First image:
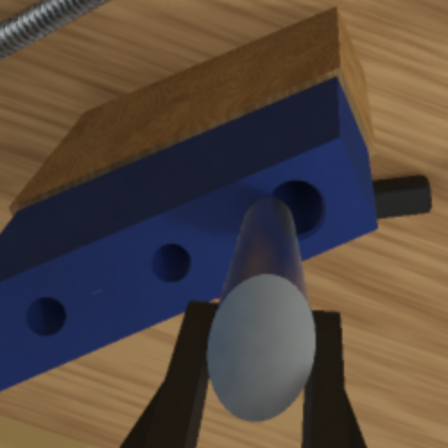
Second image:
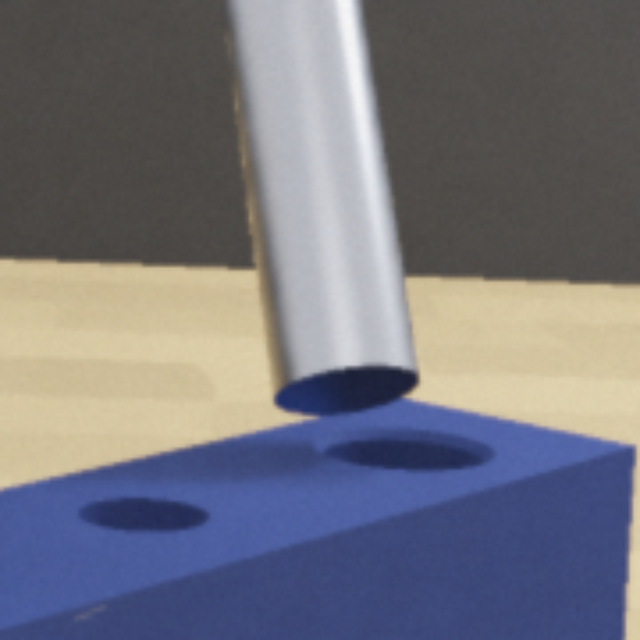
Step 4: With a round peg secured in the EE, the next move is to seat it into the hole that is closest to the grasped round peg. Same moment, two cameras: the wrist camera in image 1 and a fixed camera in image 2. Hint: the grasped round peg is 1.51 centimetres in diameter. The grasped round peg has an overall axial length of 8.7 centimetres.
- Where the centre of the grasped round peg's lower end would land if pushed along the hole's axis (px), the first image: [270, 211]
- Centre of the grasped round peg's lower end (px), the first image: [267, 229]

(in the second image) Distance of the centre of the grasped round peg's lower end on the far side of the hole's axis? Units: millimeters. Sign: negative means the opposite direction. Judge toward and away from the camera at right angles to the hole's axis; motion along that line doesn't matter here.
-4.2
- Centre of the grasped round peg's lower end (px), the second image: [346, 390]
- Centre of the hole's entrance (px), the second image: [403, 448]

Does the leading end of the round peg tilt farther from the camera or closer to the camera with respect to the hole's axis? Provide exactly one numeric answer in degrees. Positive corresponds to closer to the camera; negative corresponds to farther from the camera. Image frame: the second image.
30

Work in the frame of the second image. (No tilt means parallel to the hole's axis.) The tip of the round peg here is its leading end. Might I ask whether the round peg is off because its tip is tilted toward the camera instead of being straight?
Yes
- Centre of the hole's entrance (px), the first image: [294, 210]
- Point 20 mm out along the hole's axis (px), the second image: [415, 254]
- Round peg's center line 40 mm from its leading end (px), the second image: [296, 38]

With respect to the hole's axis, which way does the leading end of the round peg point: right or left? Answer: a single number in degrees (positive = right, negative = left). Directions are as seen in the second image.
11

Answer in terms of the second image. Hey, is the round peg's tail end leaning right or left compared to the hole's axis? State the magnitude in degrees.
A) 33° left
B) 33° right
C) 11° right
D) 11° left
D
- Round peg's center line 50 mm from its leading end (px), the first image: [265, 275]
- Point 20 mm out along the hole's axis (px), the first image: [290, 269]
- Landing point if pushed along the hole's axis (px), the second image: [343, 454]

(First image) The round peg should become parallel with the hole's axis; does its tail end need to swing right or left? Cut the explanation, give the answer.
Left

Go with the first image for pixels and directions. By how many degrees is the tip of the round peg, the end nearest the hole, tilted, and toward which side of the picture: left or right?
2° to the left
